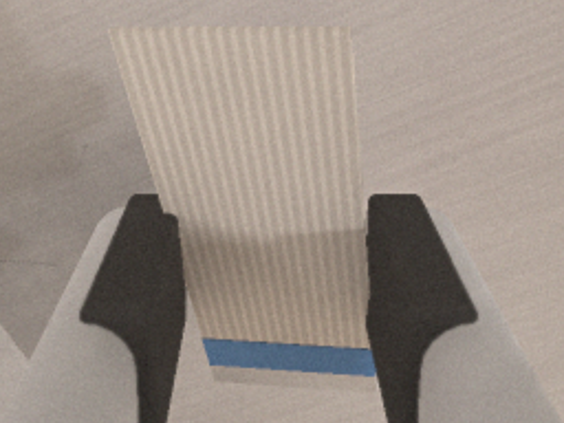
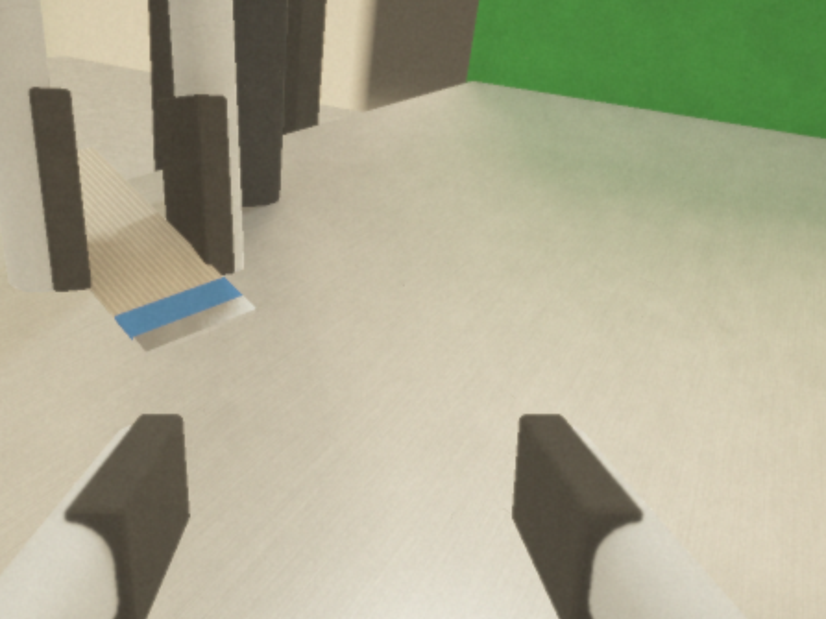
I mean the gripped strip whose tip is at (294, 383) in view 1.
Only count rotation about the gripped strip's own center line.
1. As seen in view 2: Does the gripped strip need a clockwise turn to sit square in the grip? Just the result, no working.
yes

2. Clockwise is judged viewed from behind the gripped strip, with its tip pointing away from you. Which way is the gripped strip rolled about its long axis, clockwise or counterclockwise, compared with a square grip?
clockwise

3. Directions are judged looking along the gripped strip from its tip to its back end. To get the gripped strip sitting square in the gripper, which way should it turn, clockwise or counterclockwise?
clockwise

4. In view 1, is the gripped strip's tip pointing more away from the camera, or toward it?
away

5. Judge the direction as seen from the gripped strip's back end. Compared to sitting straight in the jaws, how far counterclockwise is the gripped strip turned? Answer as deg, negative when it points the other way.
-9
